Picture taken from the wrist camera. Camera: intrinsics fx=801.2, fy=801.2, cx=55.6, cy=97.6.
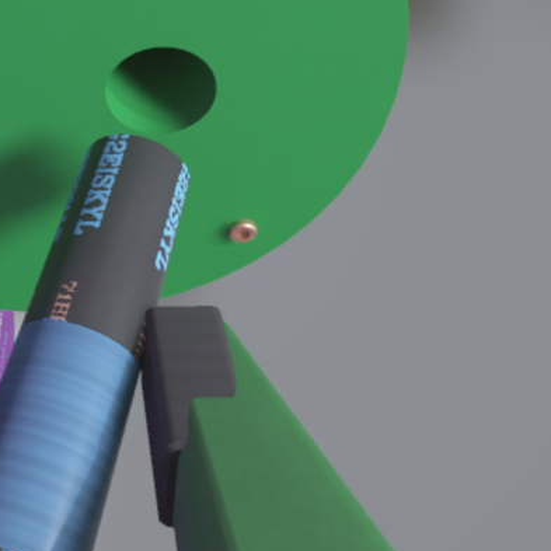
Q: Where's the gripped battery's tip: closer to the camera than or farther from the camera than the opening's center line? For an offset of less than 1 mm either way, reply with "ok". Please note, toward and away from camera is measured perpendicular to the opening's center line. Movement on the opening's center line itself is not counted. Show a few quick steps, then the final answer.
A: Tip at (137, 167), opening at (160, 92)
Gap along the axis ≈ 9.6 mm
Pushed straight in, it lands at (134, 121)
Its miss has a component of 27.4 px farther from the camera
Scale that way ≈ 5.47 px/mm
Offset = 27.4 / 5.47 = 5.0 mm
Final answer: Farther

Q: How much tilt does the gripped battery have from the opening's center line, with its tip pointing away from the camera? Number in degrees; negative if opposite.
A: -7

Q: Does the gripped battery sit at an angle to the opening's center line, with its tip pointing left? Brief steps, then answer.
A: Tip at (137, 167)
30 mm back along its center line: (71, 376)
If it were straight, that would be at (149, 366)
The difference has a component of 81.1 px left
At about 9.29 px/mm, that's 81.1 / 9.29 = 8.7 mm
Its rear end leans asin(8.7 / 30) = 17° that way, so its tip points right
Final answer: No
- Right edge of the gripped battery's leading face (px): (190, 176)
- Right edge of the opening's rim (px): (216, 87)
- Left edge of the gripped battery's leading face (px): (86, 159)
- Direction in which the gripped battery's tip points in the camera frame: [0.31, -0.71, 0.63]
